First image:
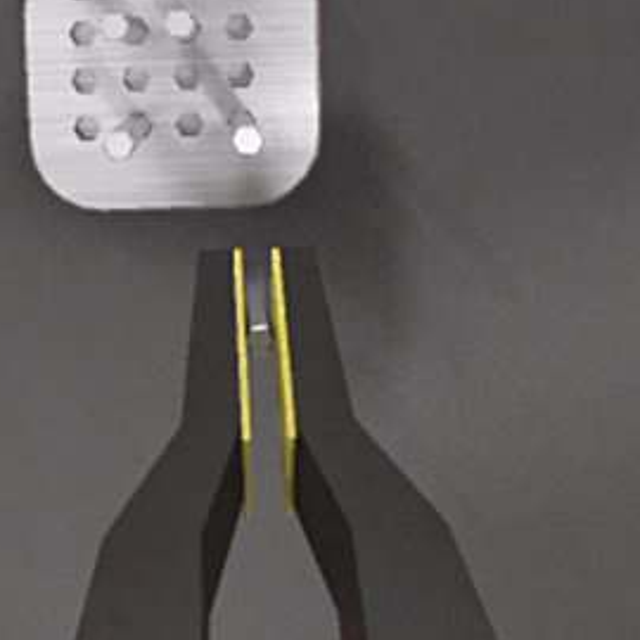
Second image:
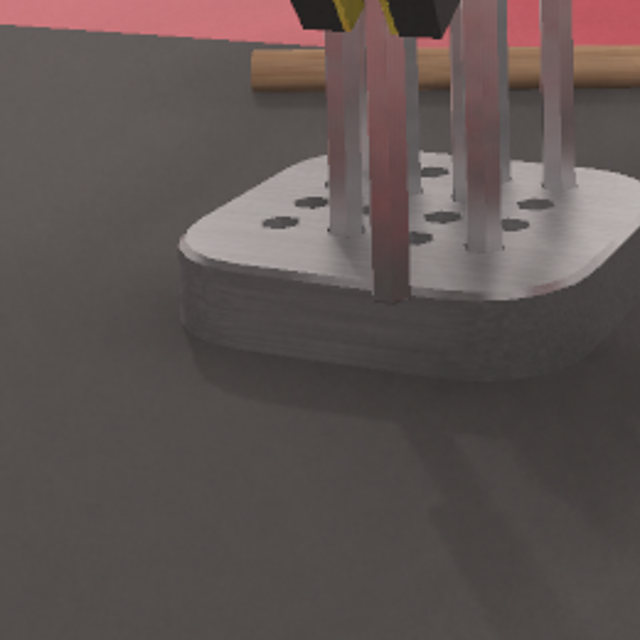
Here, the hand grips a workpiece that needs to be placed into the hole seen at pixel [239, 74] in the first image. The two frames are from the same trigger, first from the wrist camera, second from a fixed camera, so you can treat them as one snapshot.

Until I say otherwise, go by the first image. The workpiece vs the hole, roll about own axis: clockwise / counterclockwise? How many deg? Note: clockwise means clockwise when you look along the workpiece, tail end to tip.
0°

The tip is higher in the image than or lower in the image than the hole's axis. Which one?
Lower

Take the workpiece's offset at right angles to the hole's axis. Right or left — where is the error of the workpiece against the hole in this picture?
Right

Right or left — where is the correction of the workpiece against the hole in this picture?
Left
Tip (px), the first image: (249, 272)
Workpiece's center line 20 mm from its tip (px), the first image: (254, 305)
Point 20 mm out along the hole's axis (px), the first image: (243, 78)
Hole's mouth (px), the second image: (510, 224)
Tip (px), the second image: (391, 297)
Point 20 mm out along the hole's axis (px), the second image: (506, 39)
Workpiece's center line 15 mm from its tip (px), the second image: (386, 137)
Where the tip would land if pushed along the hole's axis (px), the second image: (391, 326)
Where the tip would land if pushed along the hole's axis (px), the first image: (248, 268)

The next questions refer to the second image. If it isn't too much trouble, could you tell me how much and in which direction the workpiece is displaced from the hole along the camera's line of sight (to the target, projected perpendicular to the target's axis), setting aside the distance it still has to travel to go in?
28 mm toward the camera
